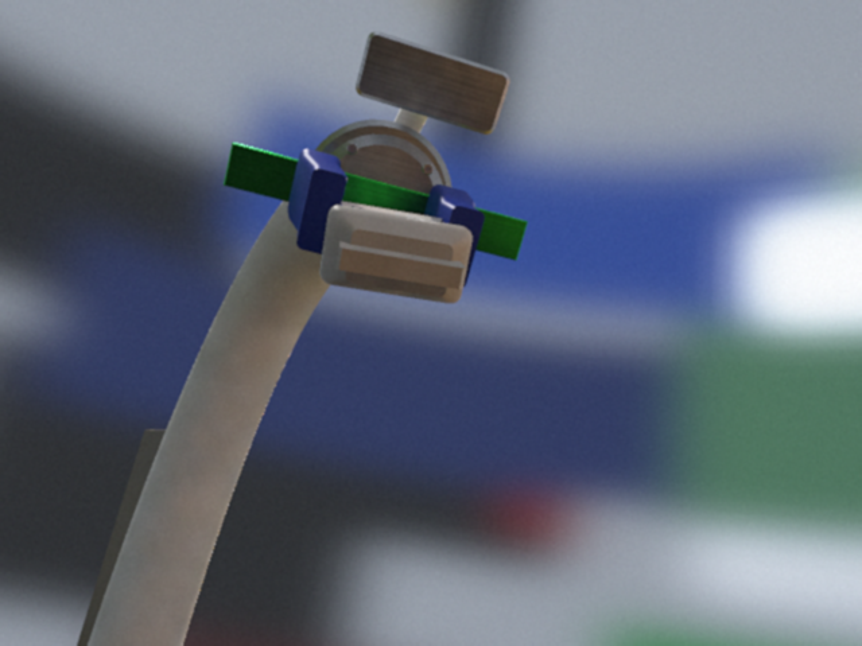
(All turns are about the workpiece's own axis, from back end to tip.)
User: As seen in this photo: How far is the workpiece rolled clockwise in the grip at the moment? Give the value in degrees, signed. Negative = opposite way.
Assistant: -4.7
